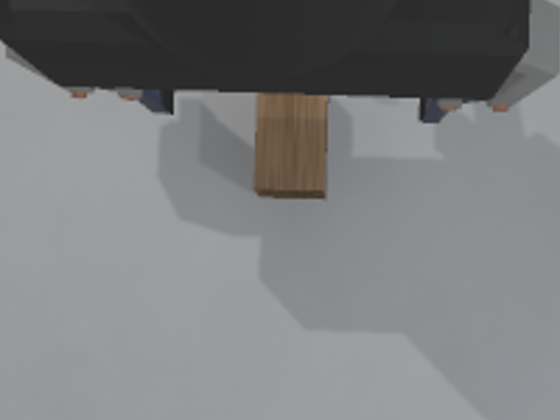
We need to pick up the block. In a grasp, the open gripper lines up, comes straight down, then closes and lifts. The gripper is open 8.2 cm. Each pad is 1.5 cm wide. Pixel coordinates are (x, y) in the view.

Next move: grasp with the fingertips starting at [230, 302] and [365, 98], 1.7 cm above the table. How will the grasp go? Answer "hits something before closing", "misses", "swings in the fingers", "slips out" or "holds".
slips out
